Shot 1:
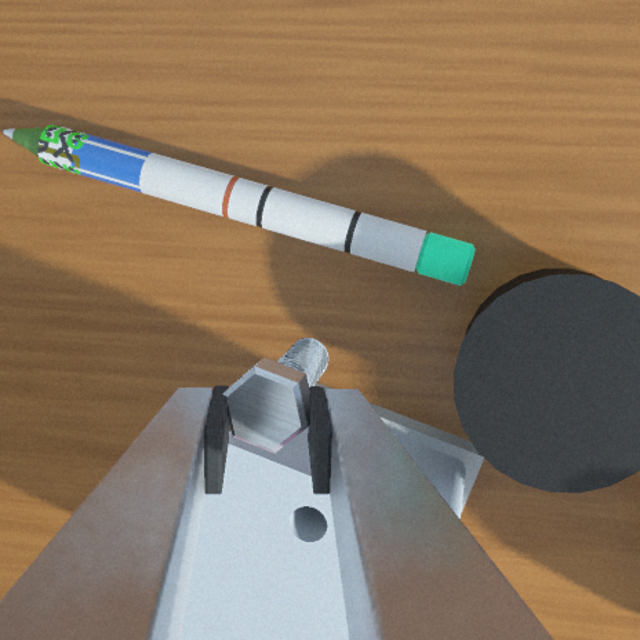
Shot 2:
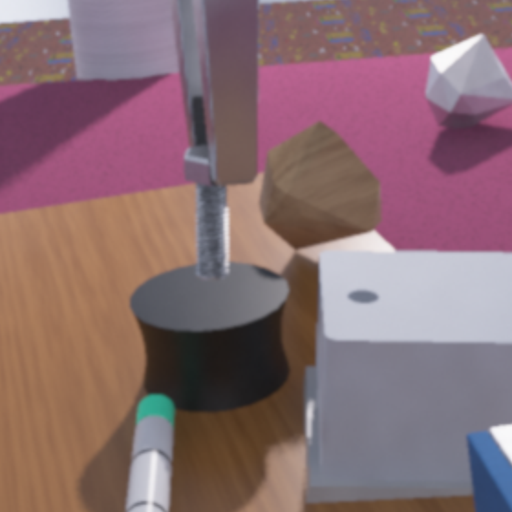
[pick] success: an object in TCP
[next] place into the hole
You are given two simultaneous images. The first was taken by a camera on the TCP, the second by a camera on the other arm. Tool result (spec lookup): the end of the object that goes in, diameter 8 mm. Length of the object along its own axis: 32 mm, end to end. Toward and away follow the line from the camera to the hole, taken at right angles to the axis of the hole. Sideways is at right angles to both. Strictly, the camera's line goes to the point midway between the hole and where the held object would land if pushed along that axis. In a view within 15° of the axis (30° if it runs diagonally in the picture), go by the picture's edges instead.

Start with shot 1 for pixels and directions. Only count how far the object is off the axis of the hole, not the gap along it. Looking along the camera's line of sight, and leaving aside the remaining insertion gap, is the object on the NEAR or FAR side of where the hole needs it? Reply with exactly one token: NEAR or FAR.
NEAR

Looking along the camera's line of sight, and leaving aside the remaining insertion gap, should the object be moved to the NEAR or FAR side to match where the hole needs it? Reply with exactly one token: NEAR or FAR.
FAR

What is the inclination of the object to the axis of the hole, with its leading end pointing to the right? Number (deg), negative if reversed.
0

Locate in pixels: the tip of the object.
[309, 357]

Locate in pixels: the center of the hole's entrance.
[308, 524]

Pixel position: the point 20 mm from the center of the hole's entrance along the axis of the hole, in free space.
[285, 571]

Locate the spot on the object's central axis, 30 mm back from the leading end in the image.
[267, 407]

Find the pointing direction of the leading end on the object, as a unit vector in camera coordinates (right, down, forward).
[0.19, -0.23, 0.95]

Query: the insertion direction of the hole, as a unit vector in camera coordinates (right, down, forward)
[0.19, -0.23, 0.95]

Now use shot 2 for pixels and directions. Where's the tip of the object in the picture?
[212, 274]

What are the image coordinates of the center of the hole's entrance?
[363, 296]

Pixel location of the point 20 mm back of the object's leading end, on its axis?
[211, 199]

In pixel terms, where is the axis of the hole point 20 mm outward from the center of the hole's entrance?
[366, 225]

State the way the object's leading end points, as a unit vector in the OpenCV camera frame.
[-0.01, 0.94, 0.35]

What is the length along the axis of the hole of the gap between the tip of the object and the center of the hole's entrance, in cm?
1.0 cm

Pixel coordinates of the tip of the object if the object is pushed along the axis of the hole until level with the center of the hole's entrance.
[212, 311]

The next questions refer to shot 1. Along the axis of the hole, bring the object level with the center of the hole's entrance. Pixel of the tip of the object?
[320, 343]
